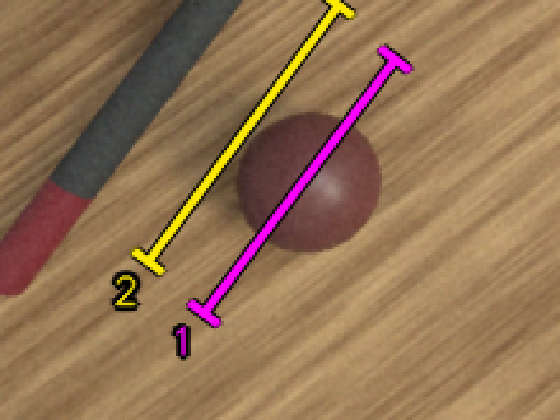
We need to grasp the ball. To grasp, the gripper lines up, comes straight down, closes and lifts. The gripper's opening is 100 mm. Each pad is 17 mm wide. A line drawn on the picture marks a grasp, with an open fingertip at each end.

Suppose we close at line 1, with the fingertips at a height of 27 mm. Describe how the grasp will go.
It's held firmly, and lifts cleanly.
